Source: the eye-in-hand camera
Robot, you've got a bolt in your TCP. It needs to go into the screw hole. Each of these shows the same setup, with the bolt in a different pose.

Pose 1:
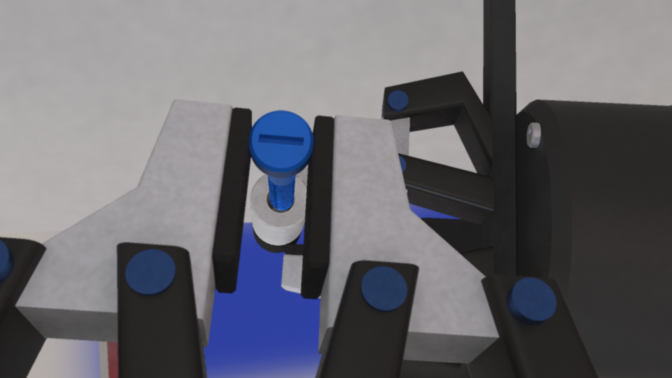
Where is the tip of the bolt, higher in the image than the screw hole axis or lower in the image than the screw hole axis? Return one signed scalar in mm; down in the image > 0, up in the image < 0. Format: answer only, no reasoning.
3

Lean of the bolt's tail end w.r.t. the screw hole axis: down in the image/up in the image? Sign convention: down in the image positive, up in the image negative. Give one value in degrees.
0

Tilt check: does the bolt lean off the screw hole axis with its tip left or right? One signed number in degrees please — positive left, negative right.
-2

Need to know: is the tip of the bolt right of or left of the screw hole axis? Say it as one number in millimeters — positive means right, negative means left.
0

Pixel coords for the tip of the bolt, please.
(282, 198)

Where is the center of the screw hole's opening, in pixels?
(280, 199)

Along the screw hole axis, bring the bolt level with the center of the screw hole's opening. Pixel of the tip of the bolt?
(280, 214)

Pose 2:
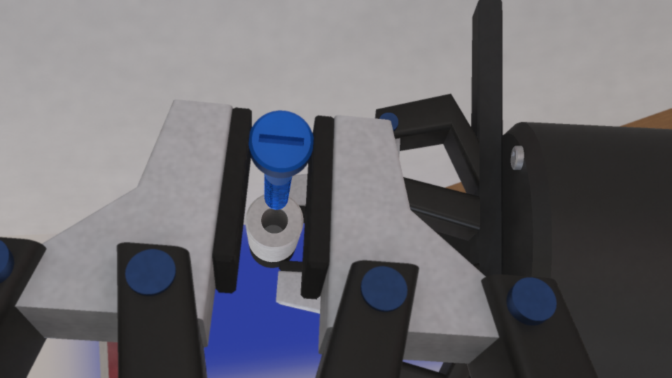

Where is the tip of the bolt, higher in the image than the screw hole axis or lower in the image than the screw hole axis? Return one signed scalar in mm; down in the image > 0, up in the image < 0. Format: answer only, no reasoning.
0

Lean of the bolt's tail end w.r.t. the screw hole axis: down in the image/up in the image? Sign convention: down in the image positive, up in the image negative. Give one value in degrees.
0

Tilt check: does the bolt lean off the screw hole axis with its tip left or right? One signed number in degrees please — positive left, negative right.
0

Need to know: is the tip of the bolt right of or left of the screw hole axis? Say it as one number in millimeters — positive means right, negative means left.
0

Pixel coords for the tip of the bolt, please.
(276, 198)

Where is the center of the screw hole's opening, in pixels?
(274, 220)

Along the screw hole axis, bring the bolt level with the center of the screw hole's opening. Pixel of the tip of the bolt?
(274, 220)

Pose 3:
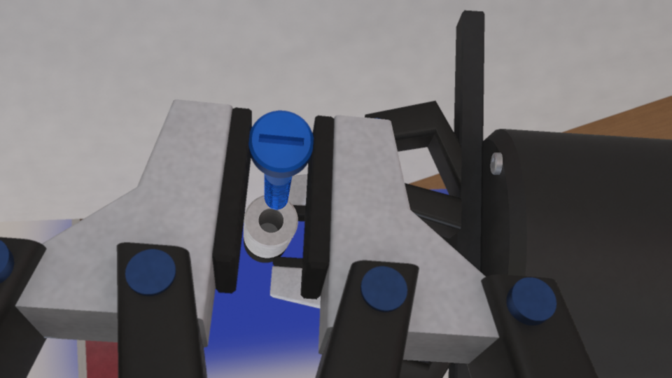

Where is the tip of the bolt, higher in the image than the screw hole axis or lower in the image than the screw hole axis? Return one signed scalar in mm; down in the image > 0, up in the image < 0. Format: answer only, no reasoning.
1

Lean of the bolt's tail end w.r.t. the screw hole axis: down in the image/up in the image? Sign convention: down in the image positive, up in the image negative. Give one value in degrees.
-1

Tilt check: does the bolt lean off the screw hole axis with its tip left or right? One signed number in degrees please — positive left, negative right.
-2

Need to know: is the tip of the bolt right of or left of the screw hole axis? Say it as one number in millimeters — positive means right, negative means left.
0

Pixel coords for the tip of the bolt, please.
(276, 198)

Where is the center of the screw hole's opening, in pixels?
(271, 220)

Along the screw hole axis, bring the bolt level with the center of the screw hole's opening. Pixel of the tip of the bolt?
(269, 225)

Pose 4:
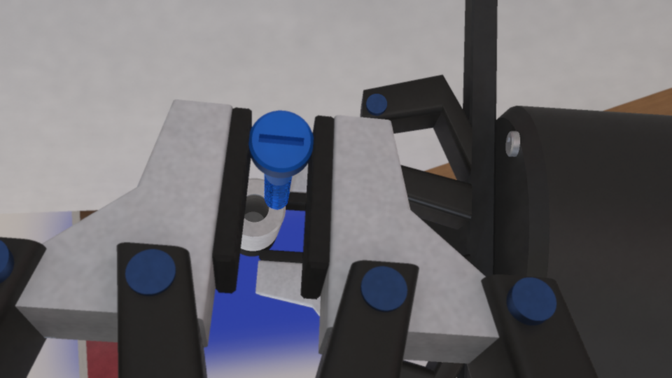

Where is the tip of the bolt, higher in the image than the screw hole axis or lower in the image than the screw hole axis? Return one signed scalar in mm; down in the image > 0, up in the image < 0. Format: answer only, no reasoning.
0

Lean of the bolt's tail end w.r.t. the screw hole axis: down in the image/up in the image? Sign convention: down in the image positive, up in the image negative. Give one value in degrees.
-2

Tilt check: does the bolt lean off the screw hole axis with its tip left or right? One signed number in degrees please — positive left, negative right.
-2

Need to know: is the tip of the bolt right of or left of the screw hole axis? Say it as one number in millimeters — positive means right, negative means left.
3

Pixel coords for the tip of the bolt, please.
(276, 198)

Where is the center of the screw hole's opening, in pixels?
(254, 208)

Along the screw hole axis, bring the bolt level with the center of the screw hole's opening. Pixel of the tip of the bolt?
(273, 210)

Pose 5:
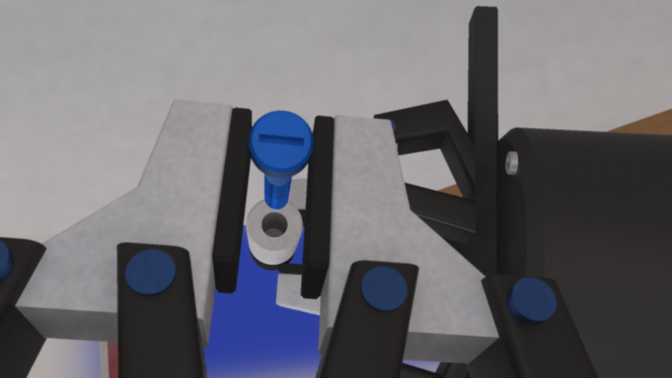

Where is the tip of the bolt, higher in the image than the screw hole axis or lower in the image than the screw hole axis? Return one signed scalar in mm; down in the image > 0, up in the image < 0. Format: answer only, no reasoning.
0

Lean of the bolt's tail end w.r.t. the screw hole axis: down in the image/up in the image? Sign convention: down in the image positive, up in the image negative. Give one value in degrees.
0

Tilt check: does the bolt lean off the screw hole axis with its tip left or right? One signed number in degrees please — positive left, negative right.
0

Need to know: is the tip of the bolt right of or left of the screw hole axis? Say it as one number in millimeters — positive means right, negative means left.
0

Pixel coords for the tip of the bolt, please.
(276, 198)

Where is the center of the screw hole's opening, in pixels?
(274, 224)

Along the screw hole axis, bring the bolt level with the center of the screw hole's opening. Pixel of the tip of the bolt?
(274, 223)

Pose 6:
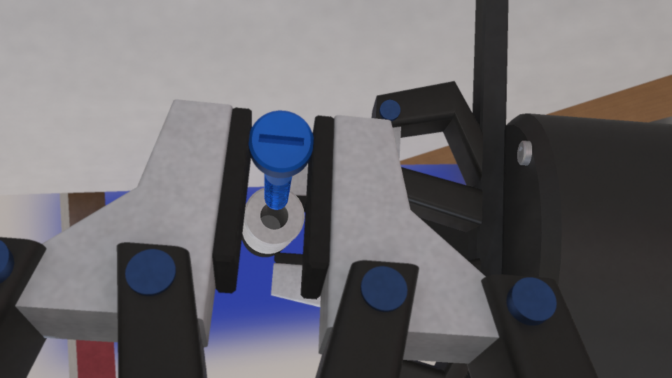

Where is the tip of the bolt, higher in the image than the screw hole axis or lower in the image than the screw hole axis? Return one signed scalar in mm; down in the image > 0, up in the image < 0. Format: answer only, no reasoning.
-1

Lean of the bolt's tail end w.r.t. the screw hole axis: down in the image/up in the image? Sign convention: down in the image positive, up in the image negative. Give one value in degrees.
-4

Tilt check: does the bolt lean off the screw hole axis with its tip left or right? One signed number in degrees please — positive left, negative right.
-3

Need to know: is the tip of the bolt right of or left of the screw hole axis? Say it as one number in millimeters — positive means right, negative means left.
-1

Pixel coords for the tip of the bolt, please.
(276, 198)

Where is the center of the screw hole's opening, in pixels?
(274, 215)

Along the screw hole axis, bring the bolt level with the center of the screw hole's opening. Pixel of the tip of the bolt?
(271, 210)

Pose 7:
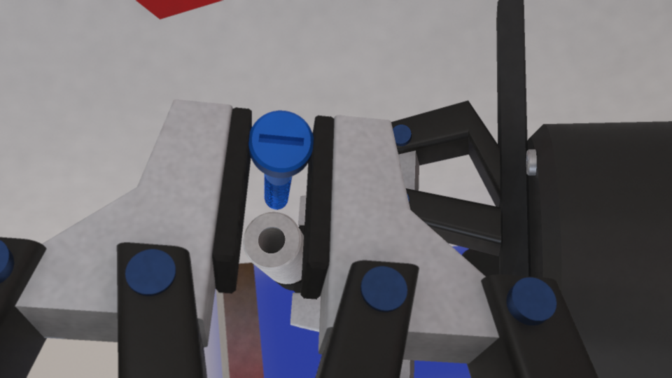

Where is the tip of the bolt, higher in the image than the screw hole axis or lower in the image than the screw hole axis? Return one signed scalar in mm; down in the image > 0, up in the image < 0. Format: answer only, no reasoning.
-3

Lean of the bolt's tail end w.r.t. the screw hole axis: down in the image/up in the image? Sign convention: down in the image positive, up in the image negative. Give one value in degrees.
3

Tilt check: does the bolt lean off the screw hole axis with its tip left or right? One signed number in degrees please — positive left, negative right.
11

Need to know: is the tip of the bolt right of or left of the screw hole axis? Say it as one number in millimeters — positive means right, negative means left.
4

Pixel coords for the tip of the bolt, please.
(276, 198)

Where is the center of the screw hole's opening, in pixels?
(271, 240)

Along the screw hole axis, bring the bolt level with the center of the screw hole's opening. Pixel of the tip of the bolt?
(292, 223)

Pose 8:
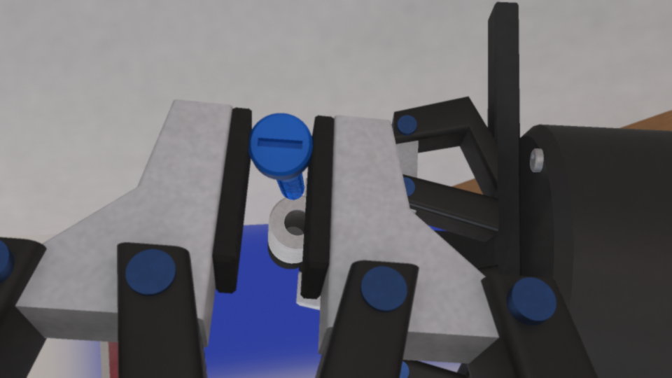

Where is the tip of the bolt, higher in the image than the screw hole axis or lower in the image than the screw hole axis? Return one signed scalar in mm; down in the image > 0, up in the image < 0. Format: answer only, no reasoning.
-2

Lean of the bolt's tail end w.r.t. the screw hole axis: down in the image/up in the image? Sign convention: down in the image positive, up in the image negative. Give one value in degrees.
4

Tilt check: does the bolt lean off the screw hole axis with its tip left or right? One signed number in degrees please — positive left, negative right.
-5

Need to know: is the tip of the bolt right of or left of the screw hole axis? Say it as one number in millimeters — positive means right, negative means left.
-2

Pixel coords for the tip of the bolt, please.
(292, 188)

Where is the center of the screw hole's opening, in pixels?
(297, 222)

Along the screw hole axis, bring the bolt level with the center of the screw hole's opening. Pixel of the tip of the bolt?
(288, 212)
